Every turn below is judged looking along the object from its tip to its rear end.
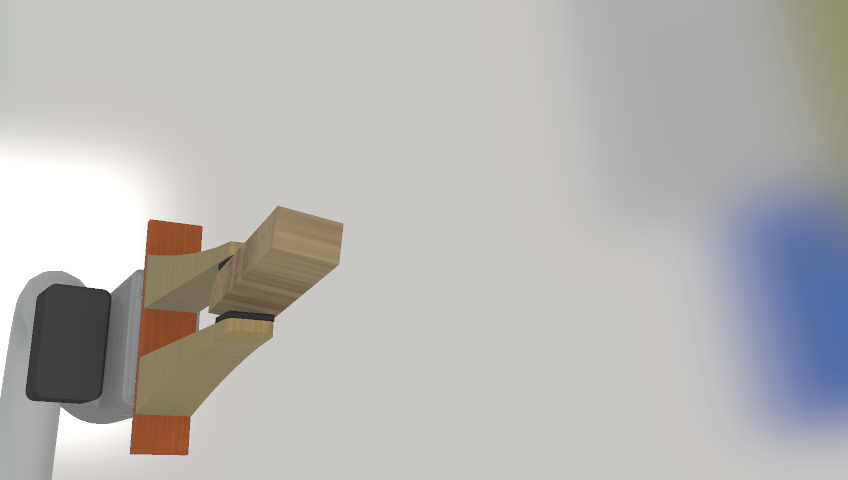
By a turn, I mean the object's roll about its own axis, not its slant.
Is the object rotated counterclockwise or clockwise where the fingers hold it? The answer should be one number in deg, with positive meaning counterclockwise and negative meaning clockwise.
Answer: -8
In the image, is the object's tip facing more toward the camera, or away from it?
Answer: toward
